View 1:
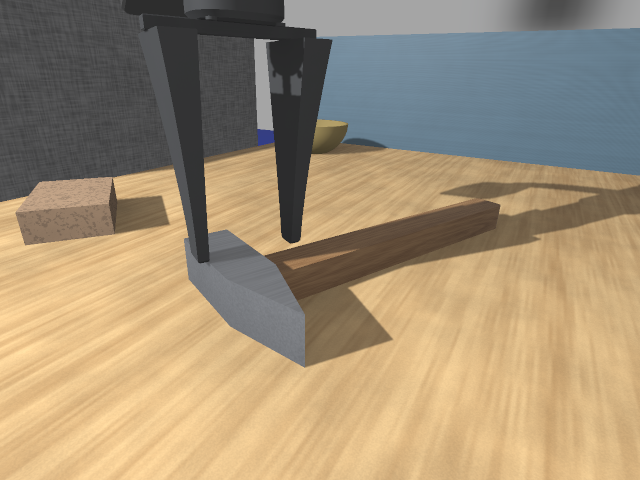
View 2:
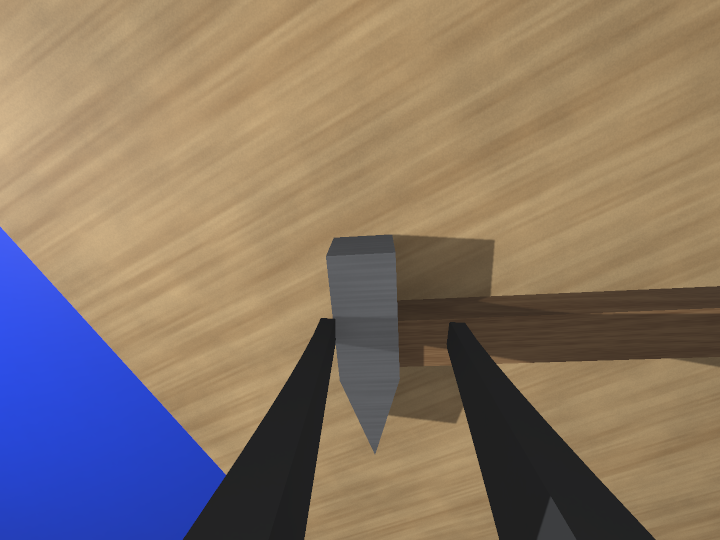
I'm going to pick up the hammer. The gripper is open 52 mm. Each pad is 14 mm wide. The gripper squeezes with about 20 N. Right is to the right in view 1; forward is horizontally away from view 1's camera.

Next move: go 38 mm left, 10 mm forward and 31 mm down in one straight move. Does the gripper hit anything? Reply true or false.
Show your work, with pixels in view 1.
Path of the gripper's tip: [248, 248] to [196, 283]
Height above the table: 30 mm to -1 mm
After 1 mm, a finger hits the hammer at [201, 254].
Answer: true
